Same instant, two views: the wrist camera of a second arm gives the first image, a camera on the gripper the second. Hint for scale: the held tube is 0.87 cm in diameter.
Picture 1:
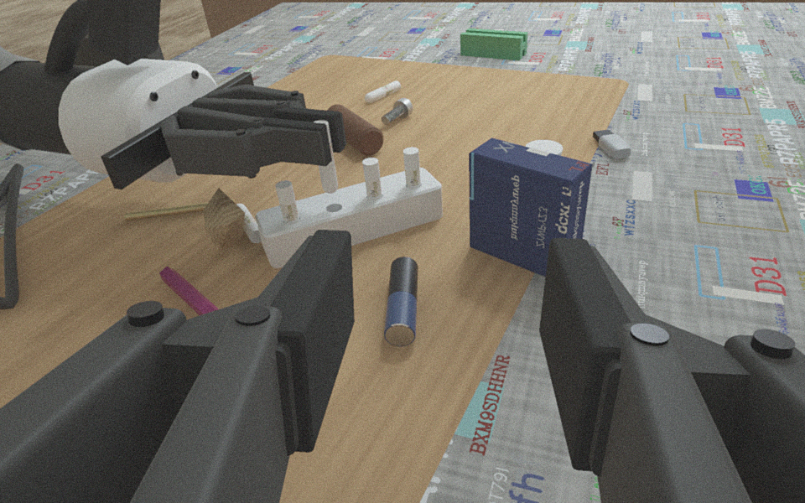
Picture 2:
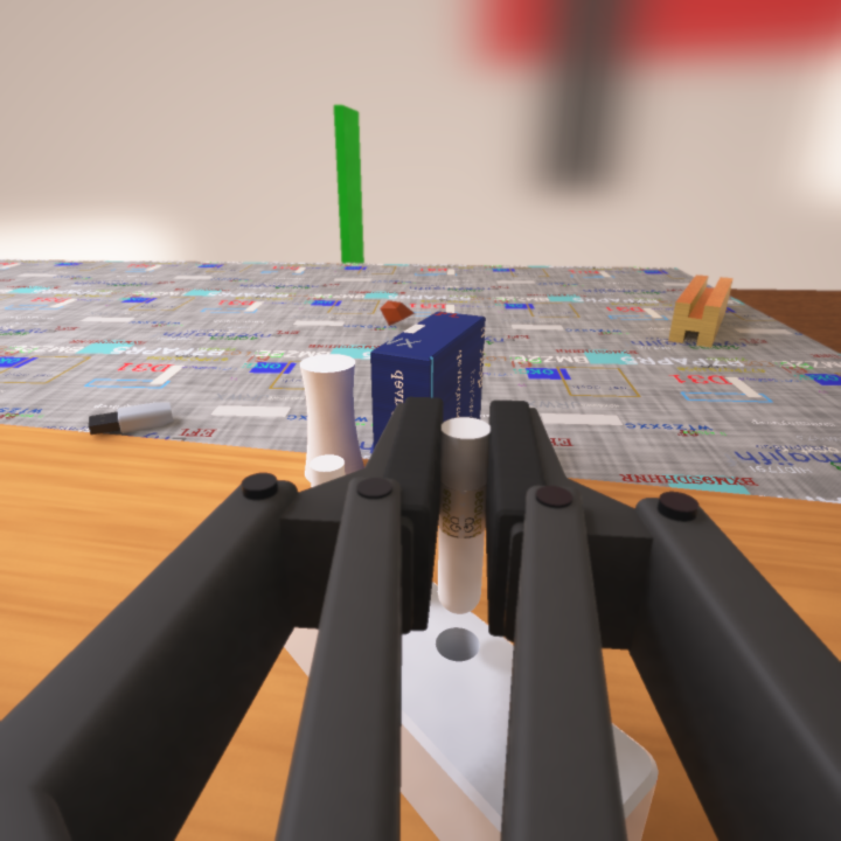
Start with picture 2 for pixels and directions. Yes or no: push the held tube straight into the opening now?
Yes. It's lined up and straight, so guide it straight in.
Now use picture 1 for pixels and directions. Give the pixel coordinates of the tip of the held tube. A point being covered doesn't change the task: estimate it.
(331, 192)
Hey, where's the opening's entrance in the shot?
(334, 207)
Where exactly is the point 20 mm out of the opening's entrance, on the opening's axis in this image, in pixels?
(328, 176)
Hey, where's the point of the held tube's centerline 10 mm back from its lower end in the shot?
(328, 176)
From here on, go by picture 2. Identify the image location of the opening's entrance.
(457, 643)
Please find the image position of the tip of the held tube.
(458, 608)
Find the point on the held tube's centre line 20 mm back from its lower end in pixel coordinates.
(461, 525)
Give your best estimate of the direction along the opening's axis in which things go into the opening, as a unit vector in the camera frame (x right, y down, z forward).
[0.00, 0.91, 0.42]
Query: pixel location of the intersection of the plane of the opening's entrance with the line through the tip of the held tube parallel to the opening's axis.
(457, 644)
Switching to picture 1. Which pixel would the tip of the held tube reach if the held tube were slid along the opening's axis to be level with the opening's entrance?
(333, 207)
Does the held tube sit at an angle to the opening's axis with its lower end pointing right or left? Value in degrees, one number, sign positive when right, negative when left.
0
